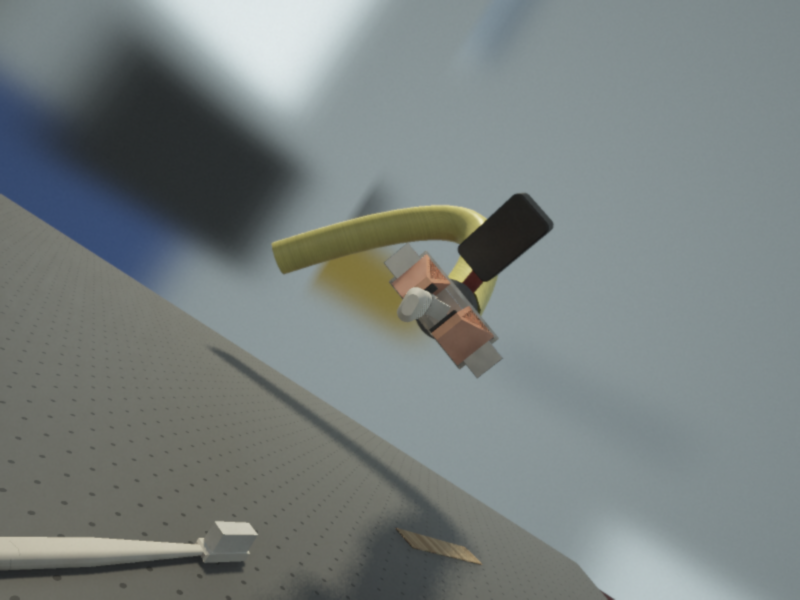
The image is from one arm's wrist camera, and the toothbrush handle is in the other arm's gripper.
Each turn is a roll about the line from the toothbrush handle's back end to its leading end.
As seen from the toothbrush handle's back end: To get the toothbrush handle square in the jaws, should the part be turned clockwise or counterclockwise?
counterclockwise
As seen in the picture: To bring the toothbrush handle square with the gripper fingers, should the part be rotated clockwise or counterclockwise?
clockwise
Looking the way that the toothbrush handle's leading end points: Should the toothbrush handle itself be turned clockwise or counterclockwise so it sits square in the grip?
counterclockwise
